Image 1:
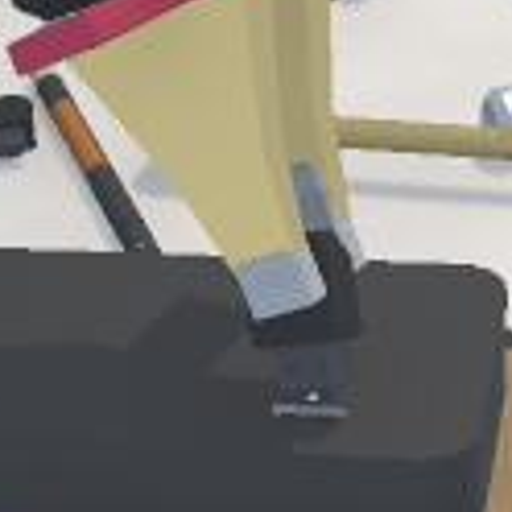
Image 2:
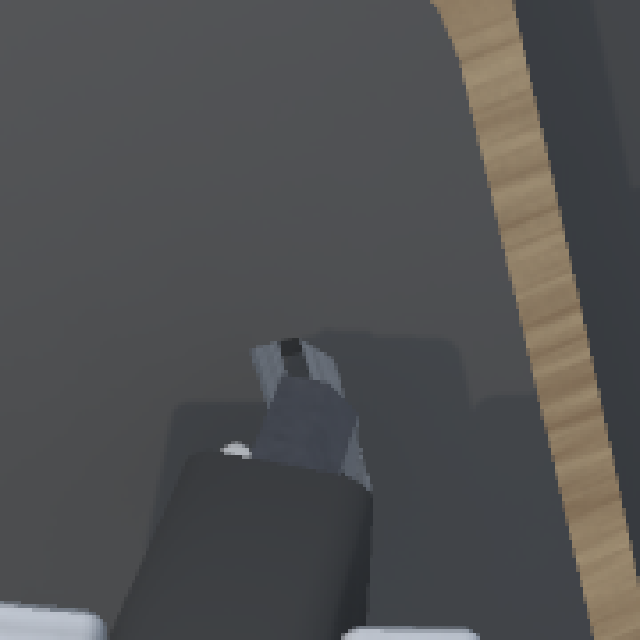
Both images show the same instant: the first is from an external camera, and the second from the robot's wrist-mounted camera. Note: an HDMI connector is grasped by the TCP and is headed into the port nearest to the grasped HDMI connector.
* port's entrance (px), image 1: (309, 413)
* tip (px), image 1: (314, 389)
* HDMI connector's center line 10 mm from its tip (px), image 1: (307, 336)
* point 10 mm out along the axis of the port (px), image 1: (307, 367)
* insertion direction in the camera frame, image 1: [0.10, 0.84, 0.54]
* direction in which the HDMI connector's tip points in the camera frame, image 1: [0.16, 0.98, 0.11]
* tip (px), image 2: (319, 461)
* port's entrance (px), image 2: (316, 435)
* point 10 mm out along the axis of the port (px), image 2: (339, 518)
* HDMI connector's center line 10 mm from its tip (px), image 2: (276, 586)
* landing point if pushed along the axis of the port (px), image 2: (308, 420)
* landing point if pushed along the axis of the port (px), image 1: (315, 412)
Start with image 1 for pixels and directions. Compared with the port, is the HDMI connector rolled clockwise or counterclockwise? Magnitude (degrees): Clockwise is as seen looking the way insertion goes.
16.0 degrees clockwise
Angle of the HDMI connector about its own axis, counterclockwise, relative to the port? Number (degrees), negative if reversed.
-16.0
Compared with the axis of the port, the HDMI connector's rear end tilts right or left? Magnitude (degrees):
6.2 degrees left
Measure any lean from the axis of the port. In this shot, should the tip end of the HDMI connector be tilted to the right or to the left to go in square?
It should be tilted to the left.
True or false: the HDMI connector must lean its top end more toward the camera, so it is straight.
True
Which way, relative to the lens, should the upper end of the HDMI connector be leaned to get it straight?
Toward the lens
